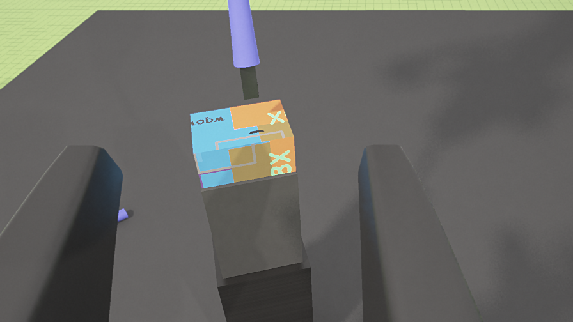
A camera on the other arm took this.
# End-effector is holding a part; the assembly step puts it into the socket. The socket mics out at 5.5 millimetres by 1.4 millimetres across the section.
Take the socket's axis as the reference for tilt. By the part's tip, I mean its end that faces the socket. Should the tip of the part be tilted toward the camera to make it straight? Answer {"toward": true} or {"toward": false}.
{"toward": false}
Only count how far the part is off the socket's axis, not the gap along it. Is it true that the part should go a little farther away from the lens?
No
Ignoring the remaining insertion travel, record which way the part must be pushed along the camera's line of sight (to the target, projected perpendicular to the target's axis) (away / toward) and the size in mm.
Toward, 4.0 mm
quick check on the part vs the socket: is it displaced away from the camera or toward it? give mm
away from the camera, 4.0 mm
